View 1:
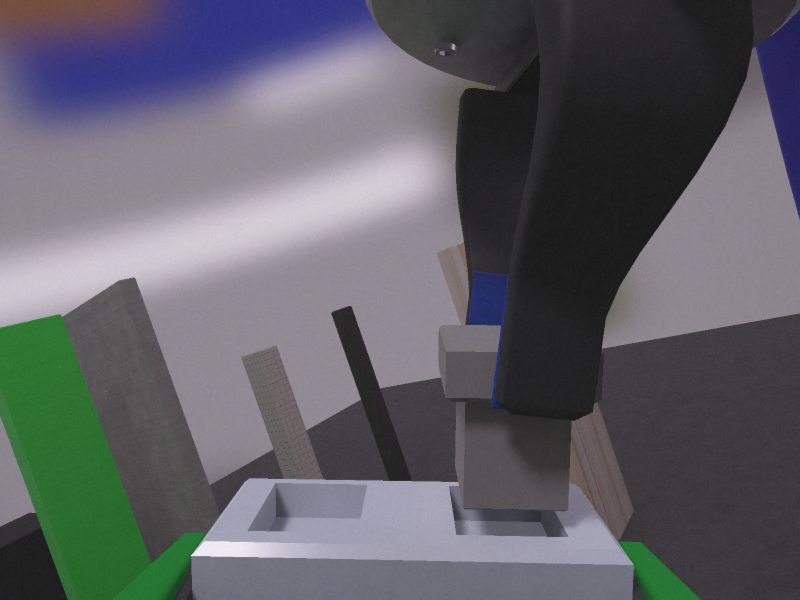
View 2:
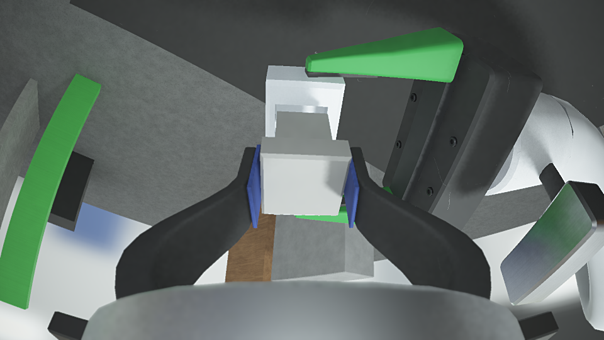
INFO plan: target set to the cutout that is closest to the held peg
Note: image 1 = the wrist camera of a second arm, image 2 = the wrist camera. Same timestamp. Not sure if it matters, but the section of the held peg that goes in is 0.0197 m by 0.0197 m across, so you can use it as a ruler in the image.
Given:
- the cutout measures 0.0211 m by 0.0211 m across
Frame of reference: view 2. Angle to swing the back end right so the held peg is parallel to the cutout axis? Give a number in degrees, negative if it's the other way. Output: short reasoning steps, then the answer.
Leading end at (300, 132)
30 mm back along its center line: (302, 185)
If it were straight, that would be at (302, 185)
The difference has a component of 0.1 px right
At about 3.04 px/mm, that's 0.1 / 3.04 = 0.0 mm
Its back end leans asin(0.0 / 30) = 0° that way
Answer: 0
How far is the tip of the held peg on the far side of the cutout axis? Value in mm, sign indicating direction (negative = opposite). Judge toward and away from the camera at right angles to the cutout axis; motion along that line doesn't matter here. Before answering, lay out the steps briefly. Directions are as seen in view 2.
View 2: leading end at (300, 132), cutout at (300, 127)
View 1: leading end at (506, 488), cutout at (503, 509)
Let g be the gap along the axis, d the offset away from view 2's camera, and s the offset to the right in view 2
s ≈ 0.2 mm
In view 2 it looks 2.1 mm out along the axis: 0.56 g + 0.83 d = 2.1
In view 1 it looks 4.1 mm out along the axis: 0.9 g - 0.12 d - 0.42 s = 4.1
Solving: g = 4.6 mm, d = -0.6 mm
Answer: -0.6
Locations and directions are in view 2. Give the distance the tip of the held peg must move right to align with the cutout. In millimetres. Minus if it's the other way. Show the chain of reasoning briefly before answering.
Leading end at (300, 132), cutout at (300, 127)
Gap along the axis ≈ 4.5 mm
Pushed straight in, it lands at (300, 126)
Its miss has a component of 0.4 px right
Scale that way ≈ 2.41 px/mm
Offset = 0.4 / 2.41 = 0.2 mm
Answer: -0.2
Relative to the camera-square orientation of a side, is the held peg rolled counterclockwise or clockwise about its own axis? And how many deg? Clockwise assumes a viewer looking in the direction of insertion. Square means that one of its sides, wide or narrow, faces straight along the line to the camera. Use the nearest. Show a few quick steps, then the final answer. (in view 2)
Across its leading end, its midline runs from (277, 131) to (323, 133)
Square to the camera, that would run from (277, 133) to (323, 131)
So it's rolled about 6° clockwise
Answer: 6° clockwise
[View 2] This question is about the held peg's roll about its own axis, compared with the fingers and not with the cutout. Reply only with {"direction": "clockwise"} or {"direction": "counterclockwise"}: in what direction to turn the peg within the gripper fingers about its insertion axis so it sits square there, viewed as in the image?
{"direction": "counterclockwise"}
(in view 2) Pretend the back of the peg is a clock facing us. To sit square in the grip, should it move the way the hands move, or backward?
It should move backward, 4°.
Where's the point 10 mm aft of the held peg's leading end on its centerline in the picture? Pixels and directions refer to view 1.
(507, 441)
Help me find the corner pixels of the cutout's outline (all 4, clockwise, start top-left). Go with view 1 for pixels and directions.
(448, 486), (542, 487), (568, 537), (456, 534)
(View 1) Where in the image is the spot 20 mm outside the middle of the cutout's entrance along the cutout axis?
(505, 415)
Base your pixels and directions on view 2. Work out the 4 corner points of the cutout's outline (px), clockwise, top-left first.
(275, 104), (328, 106), (322, 148), (274, 146)
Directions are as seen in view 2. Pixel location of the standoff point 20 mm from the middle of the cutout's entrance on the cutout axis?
(301, 158)
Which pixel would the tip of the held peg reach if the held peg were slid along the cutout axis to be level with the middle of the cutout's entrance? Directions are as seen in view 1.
(505, 509)
